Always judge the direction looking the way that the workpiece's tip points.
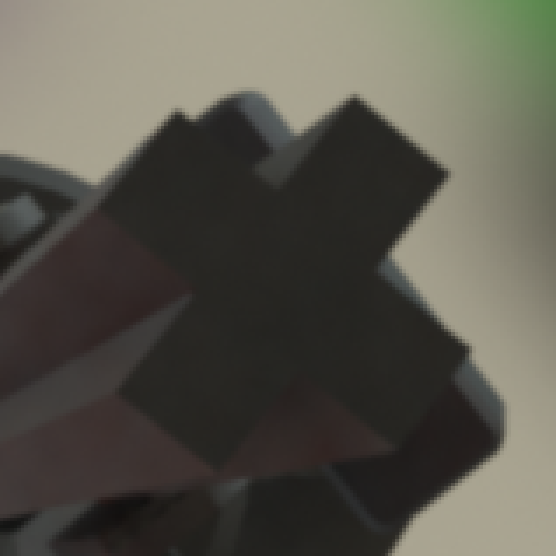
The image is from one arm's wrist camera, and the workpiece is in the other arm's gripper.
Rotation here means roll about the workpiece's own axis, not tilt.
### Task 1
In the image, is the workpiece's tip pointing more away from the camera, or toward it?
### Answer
Toward

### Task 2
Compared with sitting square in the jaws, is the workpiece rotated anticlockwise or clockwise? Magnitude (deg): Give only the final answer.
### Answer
13° clockwise

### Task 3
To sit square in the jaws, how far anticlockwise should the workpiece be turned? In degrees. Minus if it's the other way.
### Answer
13
